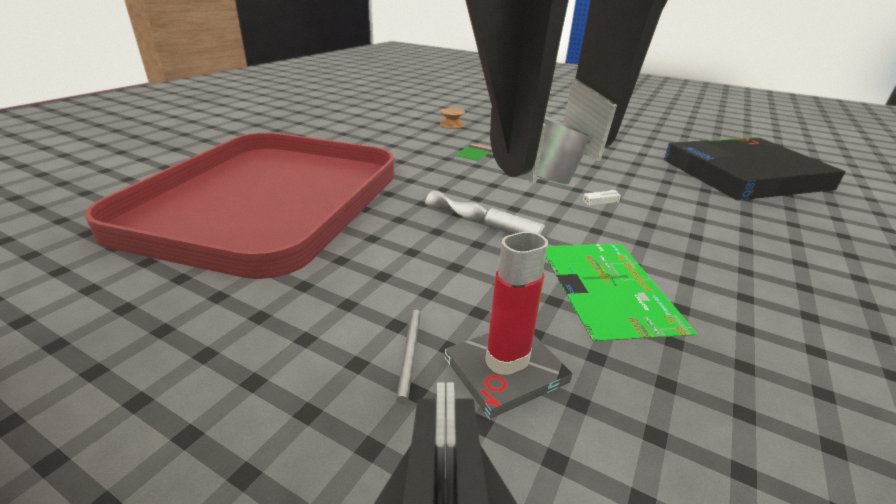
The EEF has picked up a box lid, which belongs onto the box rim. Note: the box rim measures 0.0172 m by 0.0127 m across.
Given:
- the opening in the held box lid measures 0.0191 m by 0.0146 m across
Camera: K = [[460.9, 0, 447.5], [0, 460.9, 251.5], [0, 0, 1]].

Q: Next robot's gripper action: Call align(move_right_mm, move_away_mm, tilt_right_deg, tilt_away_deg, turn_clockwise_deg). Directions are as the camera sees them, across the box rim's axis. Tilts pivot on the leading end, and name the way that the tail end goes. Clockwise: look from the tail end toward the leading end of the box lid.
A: align(-1.5, -2.5, -17, -12, -1)

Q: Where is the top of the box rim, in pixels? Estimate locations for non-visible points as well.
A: (525, 241)

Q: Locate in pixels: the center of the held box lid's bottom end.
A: (539, 172)

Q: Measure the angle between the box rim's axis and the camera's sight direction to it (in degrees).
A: 60.1 degrees

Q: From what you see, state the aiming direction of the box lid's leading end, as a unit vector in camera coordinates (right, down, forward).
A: [-0.36, 0.85, 0.38]

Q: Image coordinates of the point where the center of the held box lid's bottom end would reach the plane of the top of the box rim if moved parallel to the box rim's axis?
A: (529, 239)

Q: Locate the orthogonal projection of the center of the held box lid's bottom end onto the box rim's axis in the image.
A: (535, 174)
